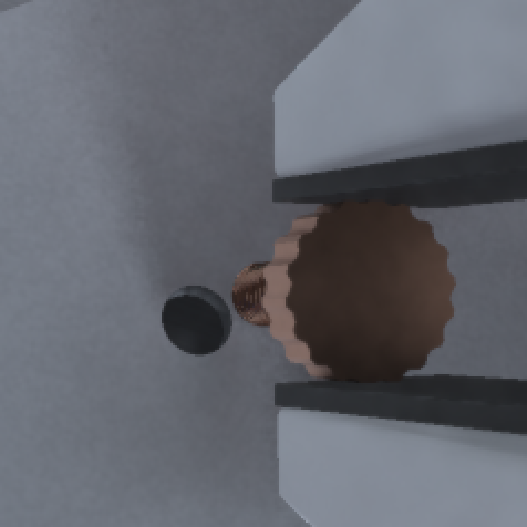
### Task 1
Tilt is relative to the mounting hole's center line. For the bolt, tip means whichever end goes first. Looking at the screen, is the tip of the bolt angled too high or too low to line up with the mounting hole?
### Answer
Too high
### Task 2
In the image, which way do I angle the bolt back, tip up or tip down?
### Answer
Tip down
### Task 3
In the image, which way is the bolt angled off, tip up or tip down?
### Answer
Tip up
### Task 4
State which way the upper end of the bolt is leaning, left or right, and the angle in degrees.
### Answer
Right, 5 degrees
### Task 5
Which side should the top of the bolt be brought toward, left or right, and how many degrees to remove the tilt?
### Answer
Left, 5°
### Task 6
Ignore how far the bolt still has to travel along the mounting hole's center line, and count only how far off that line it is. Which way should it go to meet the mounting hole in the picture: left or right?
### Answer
Left
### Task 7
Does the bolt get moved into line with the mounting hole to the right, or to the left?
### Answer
left
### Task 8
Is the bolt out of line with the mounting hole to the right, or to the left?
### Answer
right
